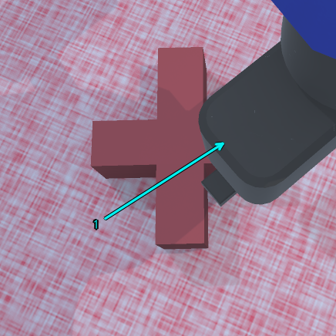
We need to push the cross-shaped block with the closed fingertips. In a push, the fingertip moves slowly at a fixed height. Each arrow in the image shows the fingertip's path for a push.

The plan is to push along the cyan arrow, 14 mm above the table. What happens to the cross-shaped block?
It slides, and turns counterclockwise by about 40° (seen from above).
